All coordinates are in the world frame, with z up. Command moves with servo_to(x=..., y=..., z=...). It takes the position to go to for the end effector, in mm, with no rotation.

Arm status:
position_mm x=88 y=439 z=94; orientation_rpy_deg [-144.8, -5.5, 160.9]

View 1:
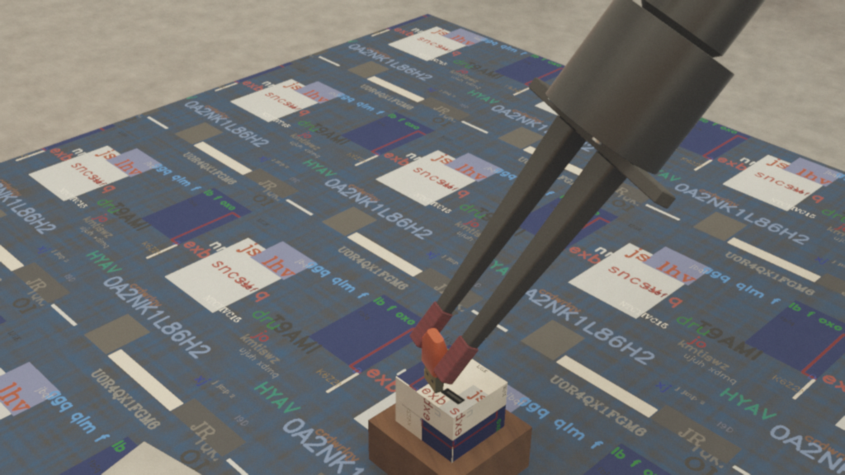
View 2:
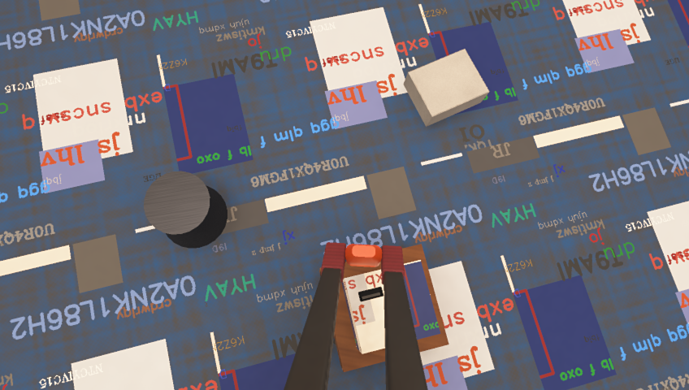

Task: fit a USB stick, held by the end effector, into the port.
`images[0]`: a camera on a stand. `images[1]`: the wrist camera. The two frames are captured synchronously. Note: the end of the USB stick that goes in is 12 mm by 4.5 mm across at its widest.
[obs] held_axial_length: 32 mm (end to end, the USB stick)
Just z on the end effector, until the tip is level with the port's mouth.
servo_to(x=88, y=439, z=76)
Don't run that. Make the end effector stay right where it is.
servo_to(x=88, y=439, z=94)
